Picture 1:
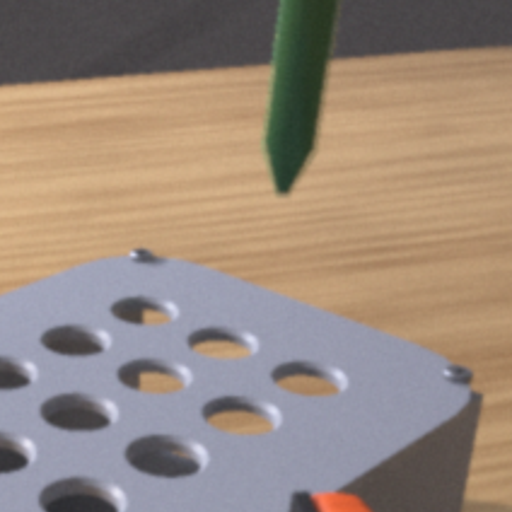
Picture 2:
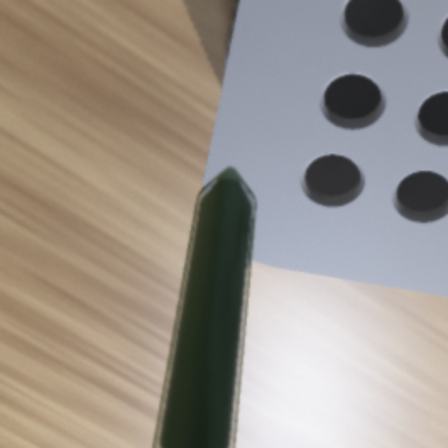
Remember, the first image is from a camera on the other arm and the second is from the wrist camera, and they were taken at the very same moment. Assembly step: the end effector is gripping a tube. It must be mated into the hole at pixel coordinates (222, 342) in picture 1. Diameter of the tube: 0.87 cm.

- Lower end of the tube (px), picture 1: [281, 195]
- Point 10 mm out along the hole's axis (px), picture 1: [227, 283]
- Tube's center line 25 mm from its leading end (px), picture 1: [304, 39]
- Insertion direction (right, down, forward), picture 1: [0.00, 0.89, 0.45]
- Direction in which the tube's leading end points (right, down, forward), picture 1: [-0.03, 0.87, 0.49]
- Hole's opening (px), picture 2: [352, 101]
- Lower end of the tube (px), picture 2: [230, 173]
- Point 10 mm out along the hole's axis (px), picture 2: [353, 137]
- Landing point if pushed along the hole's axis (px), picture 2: [240, 103]
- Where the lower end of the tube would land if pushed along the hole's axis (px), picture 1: [270, 301]

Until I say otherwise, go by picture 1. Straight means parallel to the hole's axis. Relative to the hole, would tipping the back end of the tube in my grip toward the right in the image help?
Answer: No

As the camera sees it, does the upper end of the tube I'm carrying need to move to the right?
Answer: No

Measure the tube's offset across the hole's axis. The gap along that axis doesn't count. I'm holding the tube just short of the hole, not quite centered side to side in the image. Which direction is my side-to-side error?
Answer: Rightward.

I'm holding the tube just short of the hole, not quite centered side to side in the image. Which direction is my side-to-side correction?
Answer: Leftward.

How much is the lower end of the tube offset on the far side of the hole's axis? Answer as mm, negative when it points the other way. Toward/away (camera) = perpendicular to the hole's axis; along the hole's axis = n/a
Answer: +17.2

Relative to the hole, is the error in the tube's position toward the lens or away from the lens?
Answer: Away from the lens
